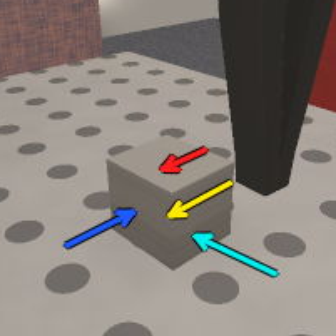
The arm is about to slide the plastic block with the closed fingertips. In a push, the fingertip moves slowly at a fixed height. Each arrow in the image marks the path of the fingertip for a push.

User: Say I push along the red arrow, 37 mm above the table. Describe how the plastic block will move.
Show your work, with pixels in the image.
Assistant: The push goes from (204, 150) to (163, 168).
In the image, it goes mostly left.
The center of mass is at (169, 197). Projected to the push's height, it's at (169, 180).
The push's line passes above the center of mass.
Pushing left, above the center of mass, turns it counterclockwise.
Answer: It slides, and turns counterclockwise by about 15° (seen from above).
